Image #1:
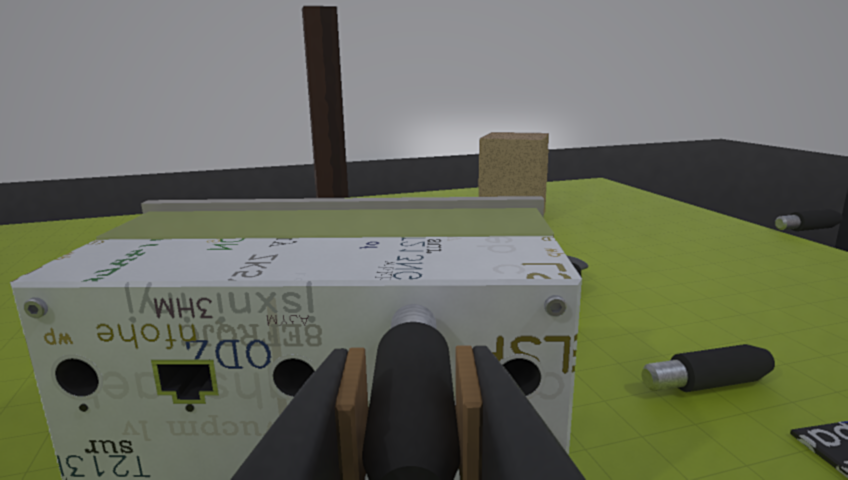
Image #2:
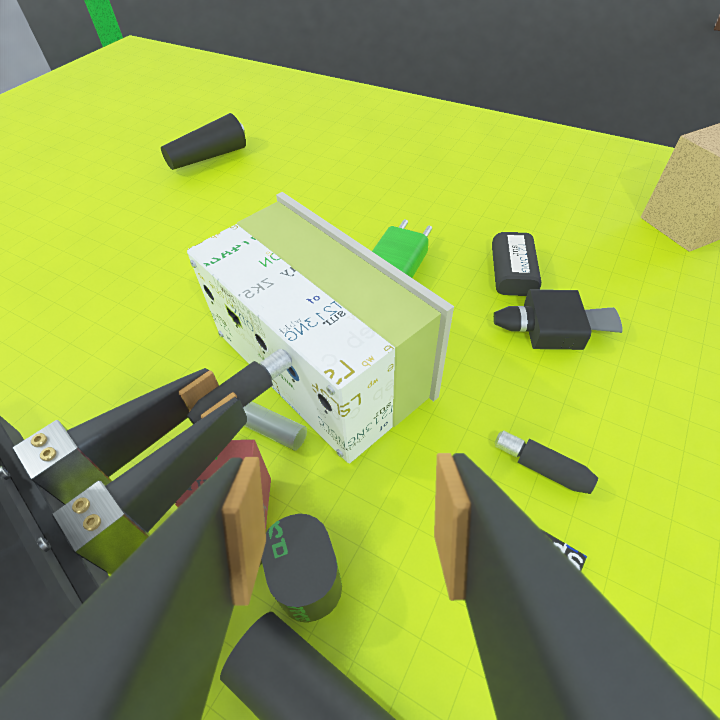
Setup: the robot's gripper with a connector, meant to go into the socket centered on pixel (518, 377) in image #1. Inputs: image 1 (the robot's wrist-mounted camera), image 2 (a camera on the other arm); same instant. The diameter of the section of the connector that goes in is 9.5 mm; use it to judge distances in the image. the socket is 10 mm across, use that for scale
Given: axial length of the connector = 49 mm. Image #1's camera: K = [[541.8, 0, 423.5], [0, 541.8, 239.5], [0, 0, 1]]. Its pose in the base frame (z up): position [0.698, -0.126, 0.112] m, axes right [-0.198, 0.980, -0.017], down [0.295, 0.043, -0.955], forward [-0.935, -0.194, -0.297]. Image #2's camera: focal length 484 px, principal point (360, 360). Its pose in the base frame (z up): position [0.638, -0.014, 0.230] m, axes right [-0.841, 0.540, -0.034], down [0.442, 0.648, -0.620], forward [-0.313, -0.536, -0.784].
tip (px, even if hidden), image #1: (413, 321)
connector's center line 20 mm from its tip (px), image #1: (412, 371)
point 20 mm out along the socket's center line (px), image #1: (533, 435)
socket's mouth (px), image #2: (324, 402)
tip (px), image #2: (287, 355)
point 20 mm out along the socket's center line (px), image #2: (289, 429)
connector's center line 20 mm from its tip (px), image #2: (251, 381)
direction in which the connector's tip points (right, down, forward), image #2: [0.71, -0.57, 0.42]
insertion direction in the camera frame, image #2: [0.74, -0.55, 0.40]
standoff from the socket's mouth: 1.2 mm
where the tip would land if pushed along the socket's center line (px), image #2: (289, 354)
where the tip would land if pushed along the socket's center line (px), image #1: (414, 319)

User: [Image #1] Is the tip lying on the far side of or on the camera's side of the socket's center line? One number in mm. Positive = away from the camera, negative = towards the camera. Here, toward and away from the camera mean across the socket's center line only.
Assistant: -16.4

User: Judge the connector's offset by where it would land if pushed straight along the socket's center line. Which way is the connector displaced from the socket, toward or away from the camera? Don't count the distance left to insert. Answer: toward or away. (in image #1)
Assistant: toward

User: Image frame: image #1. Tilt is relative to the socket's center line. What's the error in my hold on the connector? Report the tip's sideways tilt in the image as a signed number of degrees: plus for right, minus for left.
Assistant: -2°
